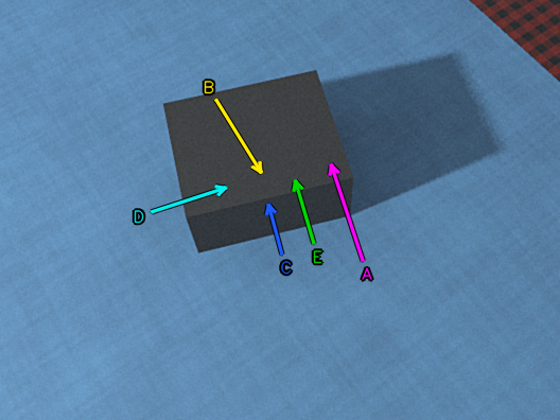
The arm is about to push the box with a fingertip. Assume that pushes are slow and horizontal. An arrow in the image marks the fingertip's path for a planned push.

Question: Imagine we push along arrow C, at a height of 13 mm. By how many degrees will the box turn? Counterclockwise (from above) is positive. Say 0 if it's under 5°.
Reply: 0
